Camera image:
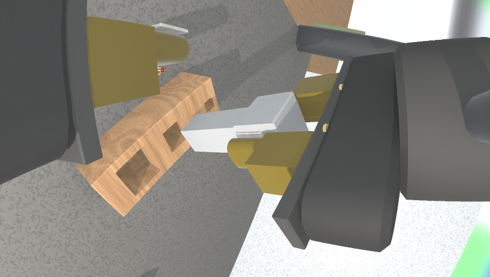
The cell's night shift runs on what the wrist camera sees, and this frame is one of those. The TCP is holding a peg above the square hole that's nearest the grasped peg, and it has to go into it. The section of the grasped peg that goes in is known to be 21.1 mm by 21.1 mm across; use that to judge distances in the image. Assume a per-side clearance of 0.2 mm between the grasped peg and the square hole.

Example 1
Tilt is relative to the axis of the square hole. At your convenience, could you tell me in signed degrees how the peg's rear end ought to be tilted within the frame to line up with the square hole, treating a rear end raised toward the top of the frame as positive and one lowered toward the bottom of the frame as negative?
-15°
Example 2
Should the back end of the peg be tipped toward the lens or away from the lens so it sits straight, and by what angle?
Away from the lens, 16°
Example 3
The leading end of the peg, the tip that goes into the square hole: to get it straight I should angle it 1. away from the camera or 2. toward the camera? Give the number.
2
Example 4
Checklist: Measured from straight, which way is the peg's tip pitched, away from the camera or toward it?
The tip is pitched 16° away from the camera.
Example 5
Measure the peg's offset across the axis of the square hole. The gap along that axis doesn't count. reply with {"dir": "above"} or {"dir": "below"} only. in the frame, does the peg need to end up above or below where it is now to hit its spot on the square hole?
{"dir": "below"}
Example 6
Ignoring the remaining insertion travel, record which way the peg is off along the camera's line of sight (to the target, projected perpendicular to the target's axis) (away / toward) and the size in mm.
Away, 7 mm
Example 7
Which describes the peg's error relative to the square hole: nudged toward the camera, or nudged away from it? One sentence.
It's nudged away from the camera.
